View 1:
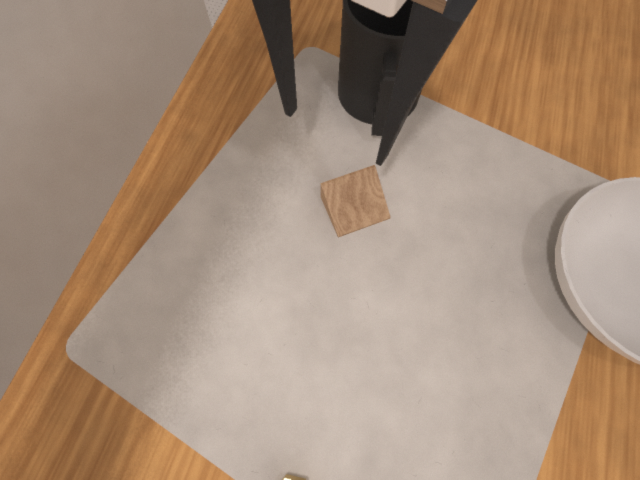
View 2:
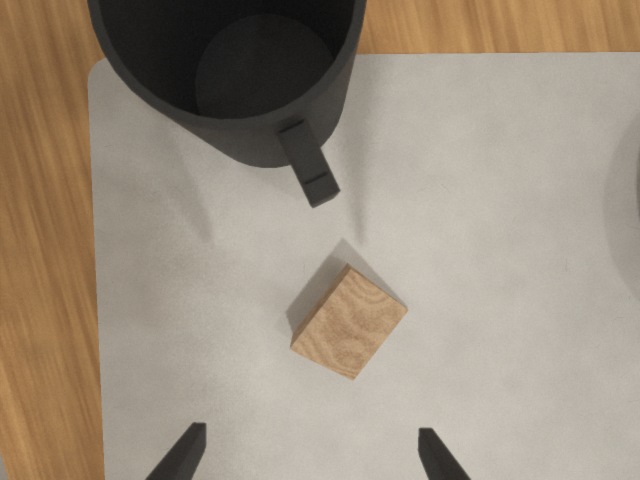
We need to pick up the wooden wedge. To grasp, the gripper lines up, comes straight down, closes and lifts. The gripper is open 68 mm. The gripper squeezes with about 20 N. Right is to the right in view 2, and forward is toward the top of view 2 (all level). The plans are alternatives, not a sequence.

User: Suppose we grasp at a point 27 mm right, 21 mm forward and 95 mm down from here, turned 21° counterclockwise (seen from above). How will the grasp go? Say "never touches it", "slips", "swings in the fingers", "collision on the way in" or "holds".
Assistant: collision on the way in

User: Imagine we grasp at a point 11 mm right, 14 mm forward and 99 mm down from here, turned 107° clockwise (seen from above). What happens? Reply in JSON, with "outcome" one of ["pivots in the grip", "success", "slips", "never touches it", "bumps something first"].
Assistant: {"outcome": "success"}

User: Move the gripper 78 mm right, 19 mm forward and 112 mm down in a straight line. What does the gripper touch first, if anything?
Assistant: The wooden wedge

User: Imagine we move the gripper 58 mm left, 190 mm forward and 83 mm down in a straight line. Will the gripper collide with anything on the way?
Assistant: Yes.
